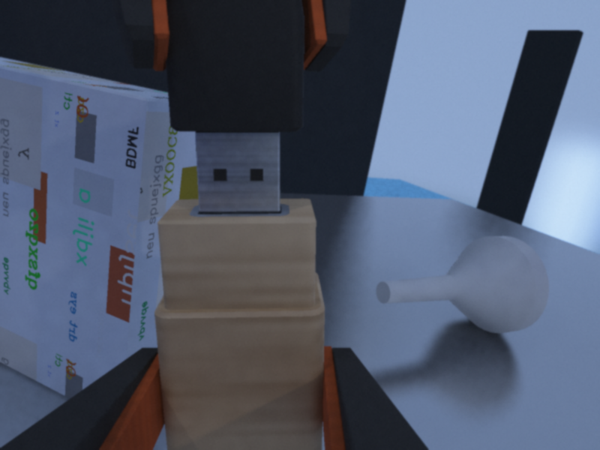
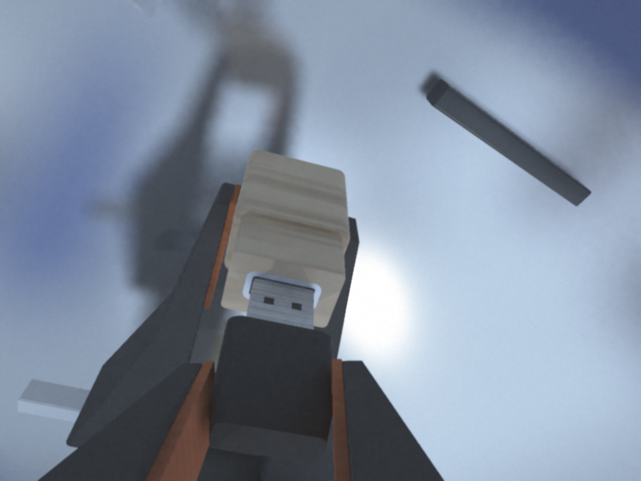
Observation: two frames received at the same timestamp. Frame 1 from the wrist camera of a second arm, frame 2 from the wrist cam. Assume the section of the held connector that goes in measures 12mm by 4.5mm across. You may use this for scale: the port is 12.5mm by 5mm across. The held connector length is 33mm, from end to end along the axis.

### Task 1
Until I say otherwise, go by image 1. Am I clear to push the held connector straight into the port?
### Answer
Yes. It's lined up and straight, so push it straight in.
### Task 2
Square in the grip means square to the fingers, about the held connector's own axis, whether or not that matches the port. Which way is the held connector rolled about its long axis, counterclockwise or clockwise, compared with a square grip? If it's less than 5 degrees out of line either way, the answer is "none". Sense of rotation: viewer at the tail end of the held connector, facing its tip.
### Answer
clockwise
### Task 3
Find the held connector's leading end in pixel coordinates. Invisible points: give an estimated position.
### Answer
[240, 209]
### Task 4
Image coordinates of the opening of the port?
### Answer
[240, 210]
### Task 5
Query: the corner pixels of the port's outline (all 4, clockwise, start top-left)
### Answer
[202, 206], [281, 205], [281, 214], [196, 214]
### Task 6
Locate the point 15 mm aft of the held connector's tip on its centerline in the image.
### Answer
[237, 108]
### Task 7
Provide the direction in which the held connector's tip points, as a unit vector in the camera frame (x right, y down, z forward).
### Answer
[-0.01, 0.96, 0.29]
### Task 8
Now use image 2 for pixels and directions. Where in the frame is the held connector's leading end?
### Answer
[282, 292]
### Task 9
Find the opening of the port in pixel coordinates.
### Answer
[282, 291]
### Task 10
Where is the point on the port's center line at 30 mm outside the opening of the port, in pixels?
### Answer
[269, 424]
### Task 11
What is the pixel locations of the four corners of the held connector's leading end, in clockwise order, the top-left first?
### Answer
[254, 277], [314, 289], [308, 306], [249, 294]
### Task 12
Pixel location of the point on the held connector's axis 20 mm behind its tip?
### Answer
[274, 372]
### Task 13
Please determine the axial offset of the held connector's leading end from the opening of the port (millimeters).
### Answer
0.2 mm
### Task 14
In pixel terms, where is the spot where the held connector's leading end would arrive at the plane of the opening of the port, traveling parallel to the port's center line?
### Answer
[282, 291]
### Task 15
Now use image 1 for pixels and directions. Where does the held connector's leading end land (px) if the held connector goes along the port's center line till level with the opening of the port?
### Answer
[240, 210]
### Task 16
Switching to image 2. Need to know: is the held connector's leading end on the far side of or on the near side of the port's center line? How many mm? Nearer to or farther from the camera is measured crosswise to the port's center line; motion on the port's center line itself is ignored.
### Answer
0.0 mm
